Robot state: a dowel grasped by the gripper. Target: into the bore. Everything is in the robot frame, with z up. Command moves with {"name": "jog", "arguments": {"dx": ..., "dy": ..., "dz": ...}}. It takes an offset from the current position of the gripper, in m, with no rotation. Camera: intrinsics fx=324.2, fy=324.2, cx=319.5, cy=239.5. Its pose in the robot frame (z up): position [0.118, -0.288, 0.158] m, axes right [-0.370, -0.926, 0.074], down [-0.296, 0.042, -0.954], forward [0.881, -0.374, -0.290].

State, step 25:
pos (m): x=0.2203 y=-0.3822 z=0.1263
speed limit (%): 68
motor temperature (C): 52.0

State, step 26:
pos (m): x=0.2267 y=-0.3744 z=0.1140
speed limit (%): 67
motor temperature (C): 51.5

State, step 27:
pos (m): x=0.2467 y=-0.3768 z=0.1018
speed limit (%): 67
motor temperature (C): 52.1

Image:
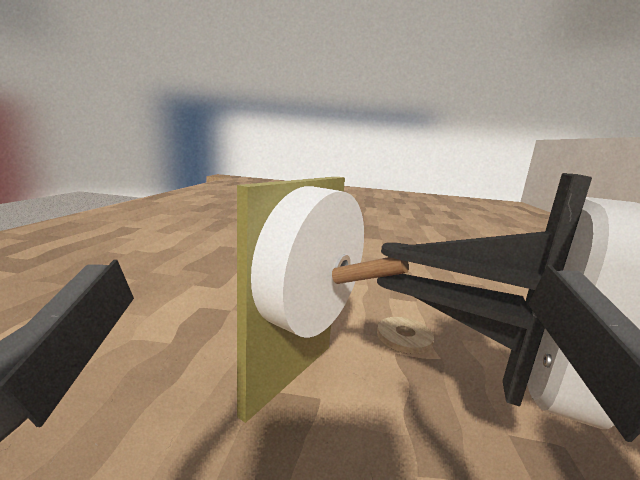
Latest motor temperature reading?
52.1 C
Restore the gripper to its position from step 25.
{"name": "jog", "arguments": {"dx": -0.0264, "dy": -0.0054, "dz": 0.0245}}
